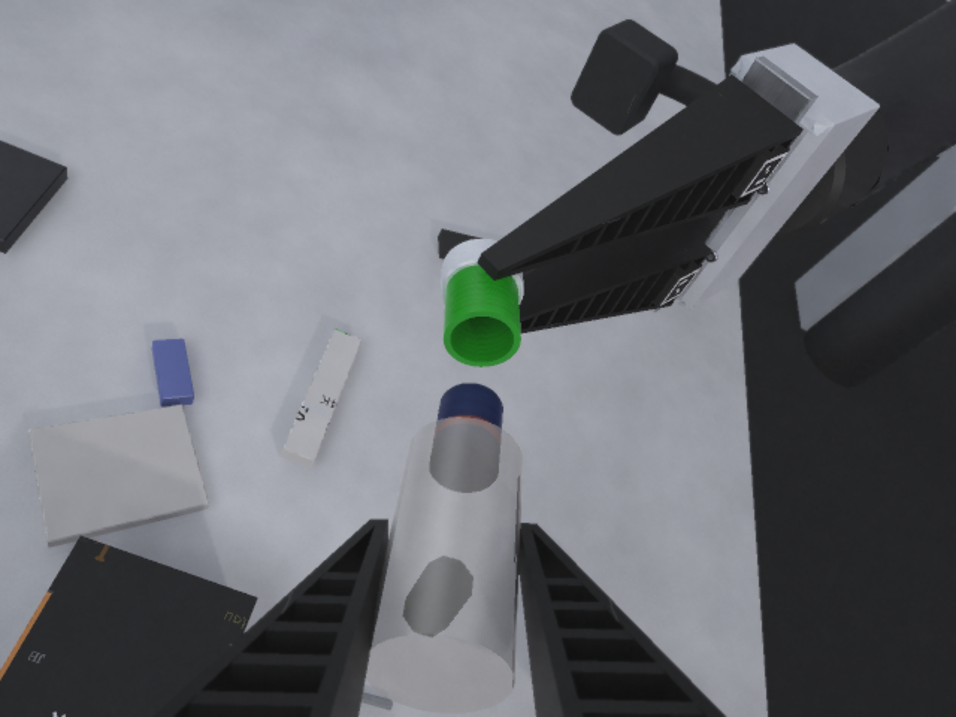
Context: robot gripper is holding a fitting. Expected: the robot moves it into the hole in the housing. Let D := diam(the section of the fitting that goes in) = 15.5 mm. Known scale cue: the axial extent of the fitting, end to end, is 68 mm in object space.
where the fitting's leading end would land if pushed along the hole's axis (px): [472, 343]
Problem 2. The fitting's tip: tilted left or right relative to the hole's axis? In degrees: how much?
right, 4°
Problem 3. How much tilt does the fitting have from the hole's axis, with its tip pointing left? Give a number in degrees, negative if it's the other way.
-4
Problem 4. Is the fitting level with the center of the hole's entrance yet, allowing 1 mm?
no
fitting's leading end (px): [471, 405]
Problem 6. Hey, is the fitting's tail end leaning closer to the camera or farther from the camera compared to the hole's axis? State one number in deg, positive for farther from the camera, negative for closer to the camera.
-7
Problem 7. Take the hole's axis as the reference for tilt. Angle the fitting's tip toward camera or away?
toward
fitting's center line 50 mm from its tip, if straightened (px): [469, 600]
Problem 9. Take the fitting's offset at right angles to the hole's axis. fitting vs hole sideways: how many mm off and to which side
3 mm, left
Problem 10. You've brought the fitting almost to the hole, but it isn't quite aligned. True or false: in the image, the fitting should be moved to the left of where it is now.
False
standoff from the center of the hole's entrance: 22 mm
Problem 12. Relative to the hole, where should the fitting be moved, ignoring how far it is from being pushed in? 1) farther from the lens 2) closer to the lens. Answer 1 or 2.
2
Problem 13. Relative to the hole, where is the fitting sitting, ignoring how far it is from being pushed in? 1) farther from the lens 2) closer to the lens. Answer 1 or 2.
1
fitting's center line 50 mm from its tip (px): [449, 583]
